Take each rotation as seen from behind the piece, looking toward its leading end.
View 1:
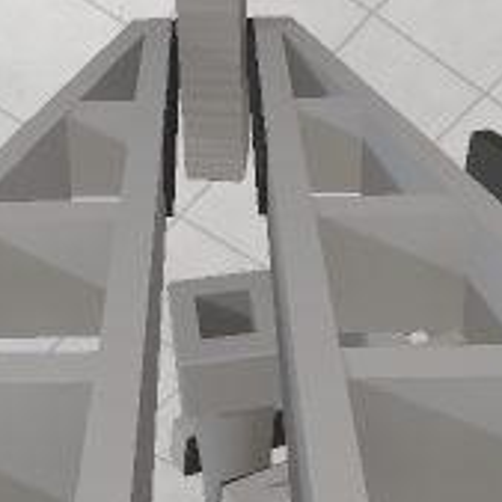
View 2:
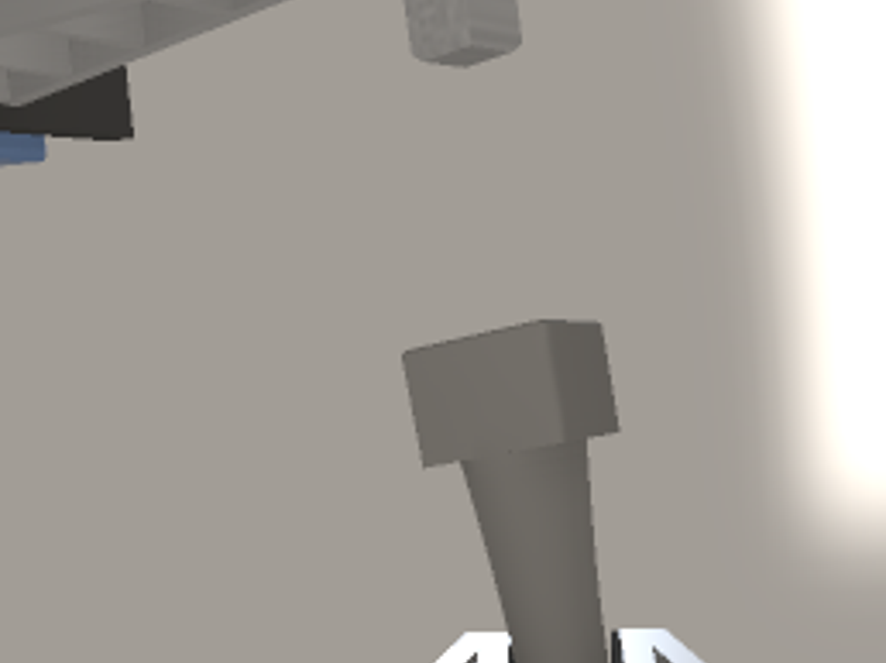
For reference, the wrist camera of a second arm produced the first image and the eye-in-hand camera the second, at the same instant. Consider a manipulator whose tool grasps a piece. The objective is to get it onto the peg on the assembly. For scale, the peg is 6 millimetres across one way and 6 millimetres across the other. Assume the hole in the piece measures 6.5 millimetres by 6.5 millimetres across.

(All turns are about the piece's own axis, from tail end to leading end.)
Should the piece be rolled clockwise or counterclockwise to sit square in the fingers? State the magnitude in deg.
Clockwise, 23°
